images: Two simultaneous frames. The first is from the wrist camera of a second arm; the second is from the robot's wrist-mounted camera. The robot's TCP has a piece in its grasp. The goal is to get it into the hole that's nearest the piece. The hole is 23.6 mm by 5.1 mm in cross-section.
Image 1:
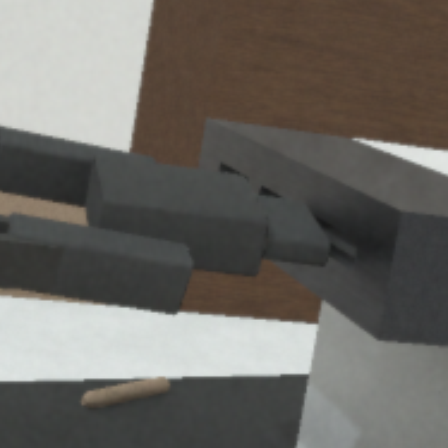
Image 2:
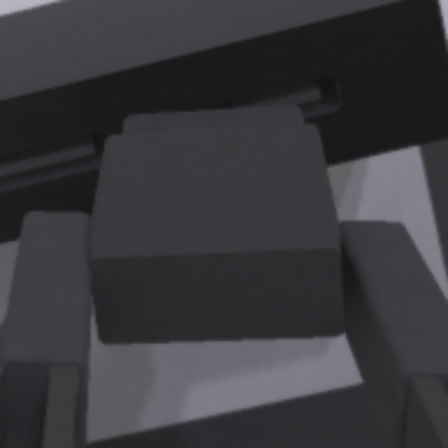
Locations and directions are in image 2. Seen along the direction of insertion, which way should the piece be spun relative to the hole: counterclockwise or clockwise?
It should be spun counterclockwise.

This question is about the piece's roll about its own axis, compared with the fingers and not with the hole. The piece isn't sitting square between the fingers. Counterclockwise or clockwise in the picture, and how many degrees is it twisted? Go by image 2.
Counterclockwise, 7°

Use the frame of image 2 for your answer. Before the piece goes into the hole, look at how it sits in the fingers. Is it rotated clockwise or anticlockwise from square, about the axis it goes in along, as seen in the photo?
It's rotated anticlockwise from square.

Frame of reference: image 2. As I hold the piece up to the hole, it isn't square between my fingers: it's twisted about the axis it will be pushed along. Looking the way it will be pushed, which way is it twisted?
Counterclockwise

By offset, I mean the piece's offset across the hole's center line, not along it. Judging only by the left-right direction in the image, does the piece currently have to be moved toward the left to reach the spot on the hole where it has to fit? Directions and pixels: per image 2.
No

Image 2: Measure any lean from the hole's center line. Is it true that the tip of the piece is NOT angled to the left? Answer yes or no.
yes
